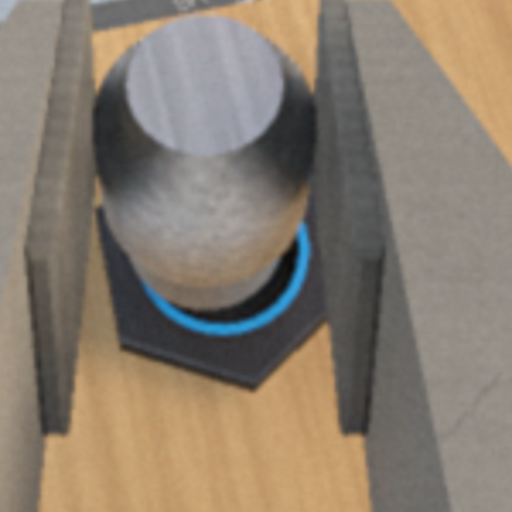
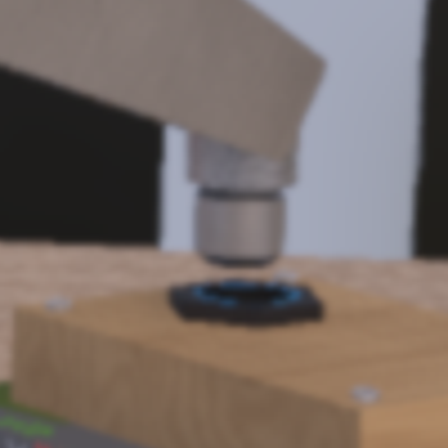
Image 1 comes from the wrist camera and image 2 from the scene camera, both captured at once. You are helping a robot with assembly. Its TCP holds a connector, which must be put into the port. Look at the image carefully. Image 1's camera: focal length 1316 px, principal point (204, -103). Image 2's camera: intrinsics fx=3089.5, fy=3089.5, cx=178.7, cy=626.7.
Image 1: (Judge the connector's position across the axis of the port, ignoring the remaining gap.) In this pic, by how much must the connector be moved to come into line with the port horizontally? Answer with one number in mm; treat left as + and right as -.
-1.8 mm
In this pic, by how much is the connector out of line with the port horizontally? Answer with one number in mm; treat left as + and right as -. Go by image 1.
+1.8 mm
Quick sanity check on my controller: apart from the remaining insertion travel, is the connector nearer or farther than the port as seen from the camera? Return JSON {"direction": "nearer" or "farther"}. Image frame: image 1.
{"direction": "nearer"}
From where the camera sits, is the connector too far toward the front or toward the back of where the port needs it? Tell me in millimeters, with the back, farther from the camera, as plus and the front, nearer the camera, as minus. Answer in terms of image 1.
-0.9 mm
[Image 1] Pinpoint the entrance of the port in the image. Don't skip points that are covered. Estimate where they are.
(222, 246)
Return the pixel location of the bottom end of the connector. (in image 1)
(204, 238)
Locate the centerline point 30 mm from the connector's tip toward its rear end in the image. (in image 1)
(204, 109)
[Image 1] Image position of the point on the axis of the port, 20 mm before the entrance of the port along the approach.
(224, 170)
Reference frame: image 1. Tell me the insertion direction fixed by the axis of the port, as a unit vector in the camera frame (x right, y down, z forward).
[0.00, 0.57, 0.82]
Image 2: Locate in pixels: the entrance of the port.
(246, 293)
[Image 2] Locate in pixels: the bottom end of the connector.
(238, 263)
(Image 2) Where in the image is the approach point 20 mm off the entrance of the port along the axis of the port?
(251, 175)
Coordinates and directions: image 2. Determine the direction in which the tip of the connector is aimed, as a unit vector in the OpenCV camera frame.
[-0.03, 0.95, 0.30]
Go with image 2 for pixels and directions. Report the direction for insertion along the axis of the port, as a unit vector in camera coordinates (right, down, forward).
[-0.03, 0.95, 0.30]
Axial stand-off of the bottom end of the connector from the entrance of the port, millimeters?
4.8 mm
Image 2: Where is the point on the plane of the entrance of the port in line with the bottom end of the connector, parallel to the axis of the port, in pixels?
(237, 291)
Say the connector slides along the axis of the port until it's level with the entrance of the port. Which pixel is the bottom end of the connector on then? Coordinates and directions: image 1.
(204, 255)
